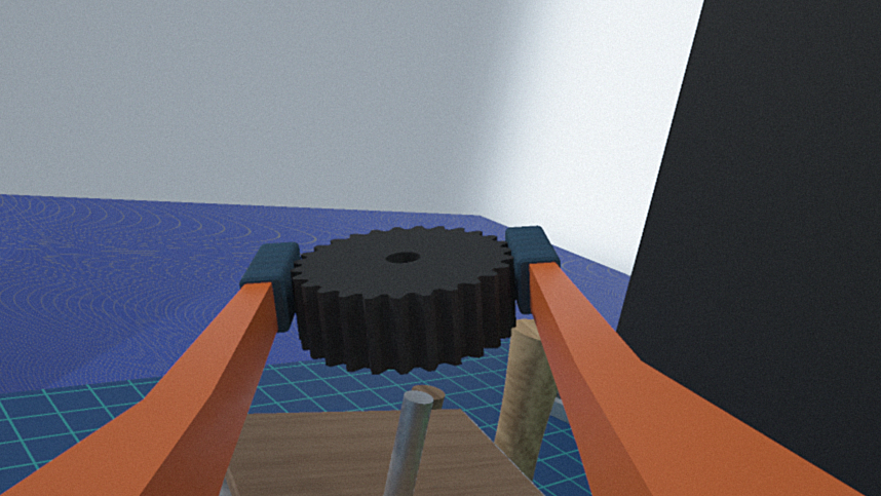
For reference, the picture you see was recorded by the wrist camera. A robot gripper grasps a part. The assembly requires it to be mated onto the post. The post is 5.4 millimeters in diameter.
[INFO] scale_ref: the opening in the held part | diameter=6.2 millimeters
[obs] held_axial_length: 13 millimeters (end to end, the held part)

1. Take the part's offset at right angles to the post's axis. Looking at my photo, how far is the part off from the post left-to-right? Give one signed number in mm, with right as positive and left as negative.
-4 mm
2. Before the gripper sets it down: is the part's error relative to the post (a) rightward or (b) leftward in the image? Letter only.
b
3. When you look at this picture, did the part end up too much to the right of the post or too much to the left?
left
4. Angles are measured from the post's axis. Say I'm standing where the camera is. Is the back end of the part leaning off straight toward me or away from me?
Toward
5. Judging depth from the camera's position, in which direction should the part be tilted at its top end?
Away from the camera's position
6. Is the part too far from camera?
Yes
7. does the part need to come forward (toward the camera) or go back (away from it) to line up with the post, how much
forward, 4 mm
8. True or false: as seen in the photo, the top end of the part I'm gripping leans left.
True
